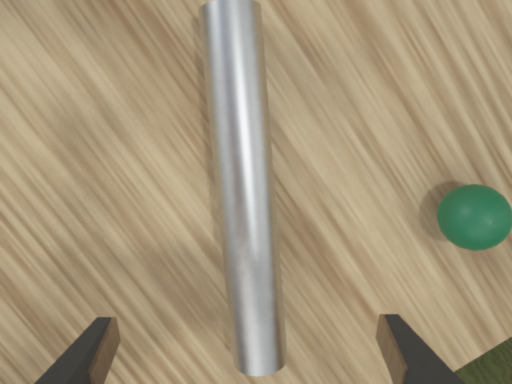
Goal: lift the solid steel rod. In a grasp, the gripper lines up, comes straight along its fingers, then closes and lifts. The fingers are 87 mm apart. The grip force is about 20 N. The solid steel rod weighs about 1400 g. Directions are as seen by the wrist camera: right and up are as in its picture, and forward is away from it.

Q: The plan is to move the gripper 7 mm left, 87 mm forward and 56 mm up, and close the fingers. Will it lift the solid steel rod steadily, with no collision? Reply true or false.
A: false

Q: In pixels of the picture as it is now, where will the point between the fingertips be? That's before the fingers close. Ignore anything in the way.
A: (239, 173)

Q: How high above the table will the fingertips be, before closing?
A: 23 mm
